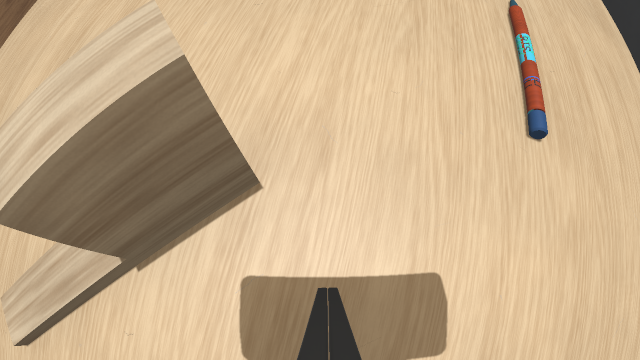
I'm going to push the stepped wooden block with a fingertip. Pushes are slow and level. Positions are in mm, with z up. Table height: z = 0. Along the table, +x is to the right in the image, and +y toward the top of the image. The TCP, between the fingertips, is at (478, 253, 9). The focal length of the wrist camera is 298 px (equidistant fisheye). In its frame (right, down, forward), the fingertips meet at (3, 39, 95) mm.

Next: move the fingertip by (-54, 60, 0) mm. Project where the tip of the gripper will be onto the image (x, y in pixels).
(197, 139)

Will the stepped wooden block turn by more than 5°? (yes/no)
yes

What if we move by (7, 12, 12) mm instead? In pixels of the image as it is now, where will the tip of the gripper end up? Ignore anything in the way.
(351, 256)

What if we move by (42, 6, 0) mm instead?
(445, 272)
